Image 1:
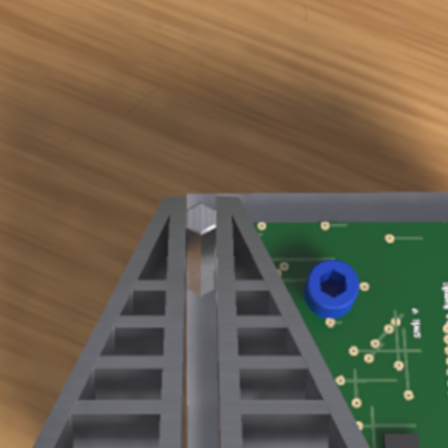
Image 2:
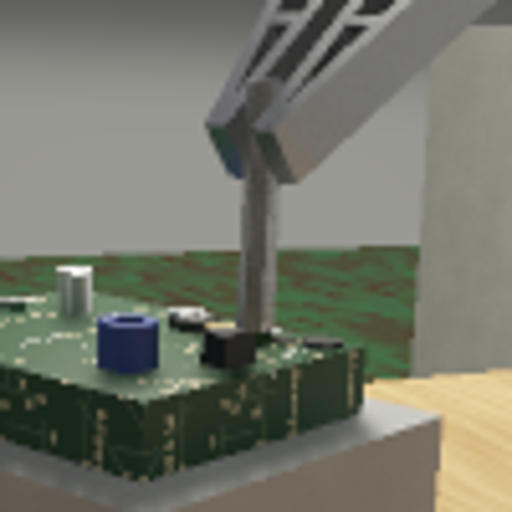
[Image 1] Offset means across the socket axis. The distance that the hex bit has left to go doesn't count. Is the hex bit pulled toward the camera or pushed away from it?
pulled
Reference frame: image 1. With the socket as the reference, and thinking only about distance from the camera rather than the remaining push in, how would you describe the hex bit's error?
Closer to the camera than the target
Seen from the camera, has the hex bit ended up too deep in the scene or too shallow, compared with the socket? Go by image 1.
Too shallow
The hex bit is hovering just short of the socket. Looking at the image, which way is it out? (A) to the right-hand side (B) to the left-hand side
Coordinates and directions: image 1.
B
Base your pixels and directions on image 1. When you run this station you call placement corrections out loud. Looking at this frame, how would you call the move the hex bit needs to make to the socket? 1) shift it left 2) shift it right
2
